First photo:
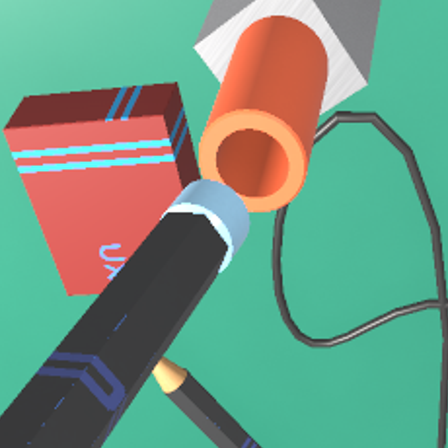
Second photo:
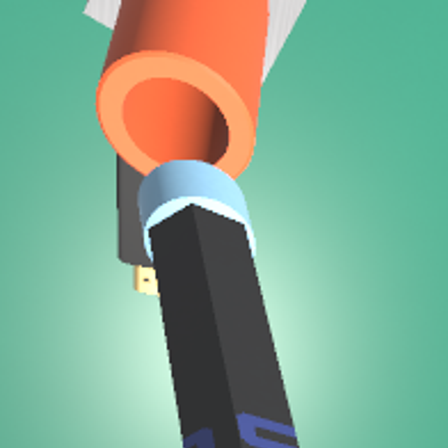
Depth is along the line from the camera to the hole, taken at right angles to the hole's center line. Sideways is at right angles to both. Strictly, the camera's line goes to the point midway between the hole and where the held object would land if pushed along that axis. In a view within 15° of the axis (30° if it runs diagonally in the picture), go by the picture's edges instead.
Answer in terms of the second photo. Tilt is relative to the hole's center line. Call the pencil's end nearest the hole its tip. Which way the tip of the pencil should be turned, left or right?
It should be turned to the right.
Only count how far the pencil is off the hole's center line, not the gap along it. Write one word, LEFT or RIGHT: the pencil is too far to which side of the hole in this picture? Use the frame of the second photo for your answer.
RIGHT
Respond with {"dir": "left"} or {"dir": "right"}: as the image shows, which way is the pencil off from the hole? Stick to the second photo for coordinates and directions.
{"dir": "right"}
